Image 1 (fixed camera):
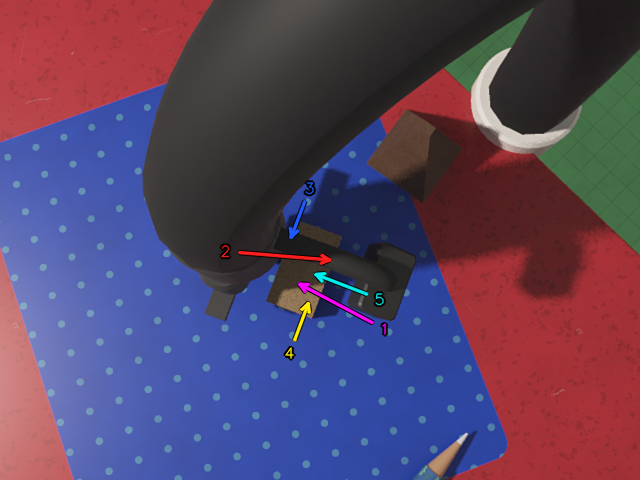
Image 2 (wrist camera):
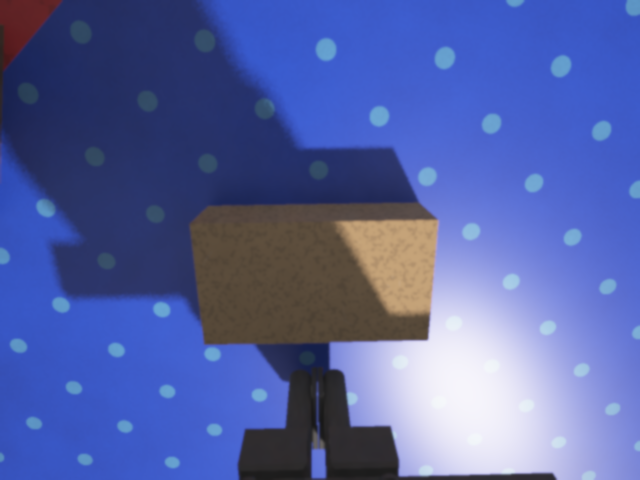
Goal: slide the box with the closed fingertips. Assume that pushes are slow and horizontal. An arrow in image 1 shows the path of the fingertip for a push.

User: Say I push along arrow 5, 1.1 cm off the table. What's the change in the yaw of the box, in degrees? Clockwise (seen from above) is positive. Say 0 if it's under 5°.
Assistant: 0

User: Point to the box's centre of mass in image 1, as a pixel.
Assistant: [304, 269]
